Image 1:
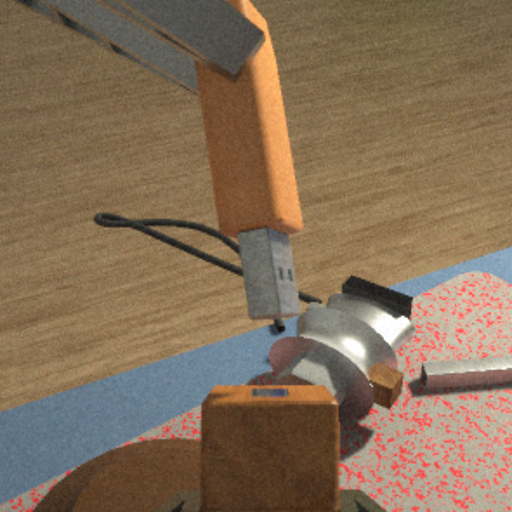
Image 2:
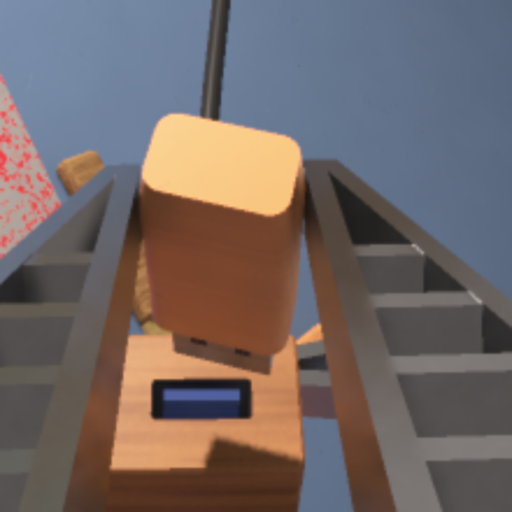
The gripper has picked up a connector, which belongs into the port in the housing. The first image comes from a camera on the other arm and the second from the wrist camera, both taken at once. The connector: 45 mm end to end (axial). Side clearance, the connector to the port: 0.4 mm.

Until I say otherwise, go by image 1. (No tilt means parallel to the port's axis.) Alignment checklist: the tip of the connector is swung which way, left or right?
right
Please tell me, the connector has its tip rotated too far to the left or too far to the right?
Too far to the right.
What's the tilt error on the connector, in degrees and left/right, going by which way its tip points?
9° right
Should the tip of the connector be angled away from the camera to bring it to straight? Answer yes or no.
yes
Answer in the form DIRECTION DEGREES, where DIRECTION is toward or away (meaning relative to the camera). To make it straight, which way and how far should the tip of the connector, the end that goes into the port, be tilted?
away 3
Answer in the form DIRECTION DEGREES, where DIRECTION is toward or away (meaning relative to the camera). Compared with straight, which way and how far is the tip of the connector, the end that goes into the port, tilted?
toward 3
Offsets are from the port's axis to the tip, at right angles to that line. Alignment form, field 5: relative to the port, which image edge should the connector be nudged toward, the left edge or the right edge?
Left edge
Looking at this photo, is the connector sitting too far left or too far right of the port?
It's sitting too far right.
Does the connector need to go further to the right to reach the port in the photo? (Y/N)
N
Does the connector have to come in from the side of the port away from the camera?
No
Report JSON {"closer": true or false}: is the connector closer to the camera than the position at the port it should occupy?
{"closer": true}
